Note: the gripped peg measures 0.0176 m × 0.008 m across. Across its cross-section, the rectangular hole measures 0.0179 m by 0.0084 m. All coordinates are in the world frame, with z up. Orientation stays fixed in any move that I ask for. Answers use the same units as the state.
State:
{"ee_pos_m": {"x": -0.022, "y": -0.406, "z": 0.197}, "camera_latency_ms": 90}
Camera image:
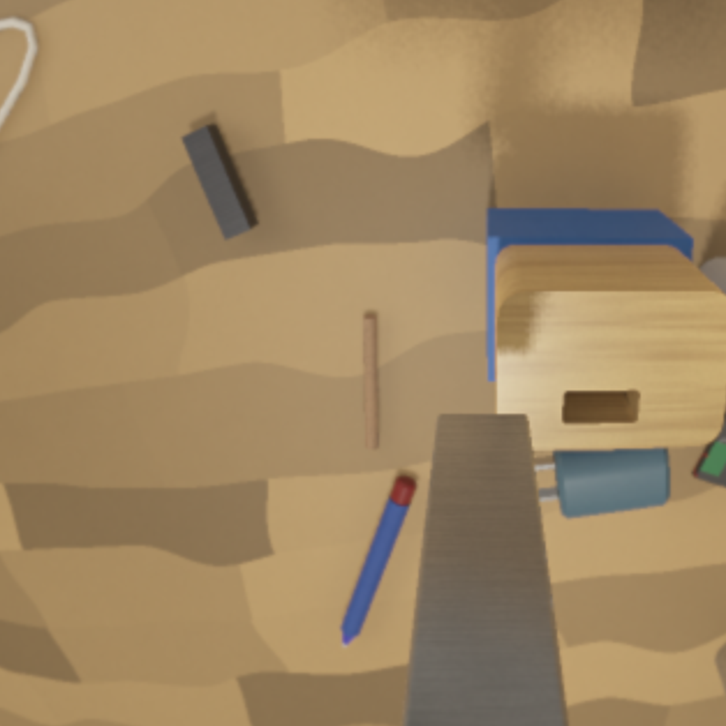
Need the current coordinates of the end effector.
{"x": -0.022, "y": -0.406, "z": 0.197}

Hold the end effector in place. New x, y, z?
{"x": -0.022, "y": -0.406, "z": 0.197}

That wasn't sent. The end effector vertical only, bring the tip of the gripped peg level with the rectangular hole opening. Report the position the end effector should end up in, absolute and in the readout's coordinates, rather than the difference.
{"x": -0.022, "y": -0.406, "z": 0.171}
